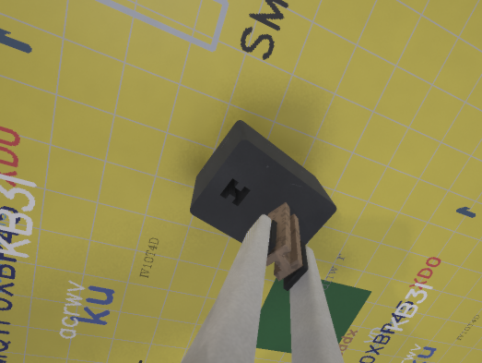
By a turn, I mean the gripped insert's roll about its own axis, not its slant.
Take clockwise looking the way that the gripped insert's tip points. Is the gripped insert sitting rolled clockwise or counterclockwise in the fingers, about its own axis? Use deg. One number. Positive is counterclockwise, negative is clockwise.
-16
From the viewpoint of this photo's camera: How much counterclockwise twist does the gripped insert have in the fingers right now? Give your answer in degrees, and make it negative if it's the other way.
-16
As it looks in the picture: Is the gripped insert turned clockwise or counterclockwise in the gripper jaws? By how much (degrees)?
16 deg clockwise
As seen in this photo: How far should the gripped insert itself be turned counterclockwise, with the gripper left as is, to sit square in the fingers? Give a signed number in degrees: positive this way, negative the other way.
16
